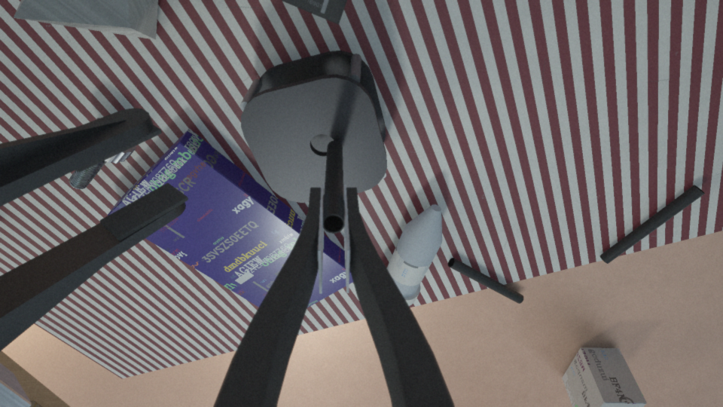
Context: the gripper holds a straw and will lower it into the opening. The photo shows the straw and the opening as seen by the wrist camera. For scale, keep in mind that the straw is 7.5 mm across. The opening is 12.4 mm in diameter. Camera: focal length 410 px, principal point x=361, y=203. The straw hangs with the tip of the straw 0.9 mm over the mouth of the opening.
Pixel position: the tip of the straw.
x=334, y=147
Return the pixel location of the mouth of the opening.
x=322, y=145
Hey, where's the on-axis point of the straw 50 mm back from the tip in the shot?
x=333, y=195
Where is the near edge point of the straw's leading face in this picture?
x=336, y=140
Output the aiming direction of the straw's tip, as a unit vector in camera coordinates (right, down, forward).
[-0.05, -0.47, 0.88]
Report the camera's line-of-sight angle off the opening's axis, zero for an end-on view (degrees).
32.1°
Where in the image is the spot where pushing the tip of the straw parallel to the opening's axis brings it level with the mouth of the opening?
x=335, y=146
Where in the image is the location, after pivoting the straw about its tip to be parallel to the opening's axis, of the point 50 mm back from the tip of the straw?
x=325, y=216
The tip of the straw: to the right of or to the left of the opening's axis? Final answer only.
Right
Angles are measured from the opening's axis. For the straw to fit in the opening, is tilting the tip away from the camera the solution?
No
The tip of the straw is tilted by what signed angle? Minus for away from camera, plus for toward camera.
-11.7°
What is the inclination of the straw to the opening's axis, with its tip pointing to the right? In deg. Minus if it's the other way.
-2.0
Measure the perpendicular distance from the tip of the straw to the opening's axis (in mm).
6 mm
